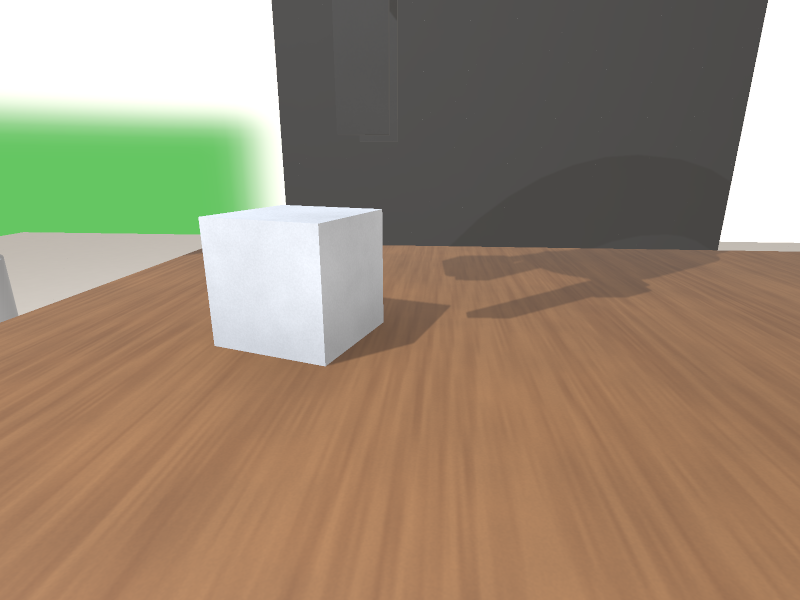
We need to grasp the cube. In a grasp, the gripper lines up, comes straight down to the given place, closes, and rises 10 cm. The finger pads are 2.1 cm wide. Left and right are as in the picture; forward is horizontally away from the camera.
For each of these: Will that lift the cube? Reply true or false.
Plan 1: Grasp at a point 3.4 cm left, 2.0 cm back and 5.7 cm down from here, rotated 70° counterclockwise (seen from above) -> true
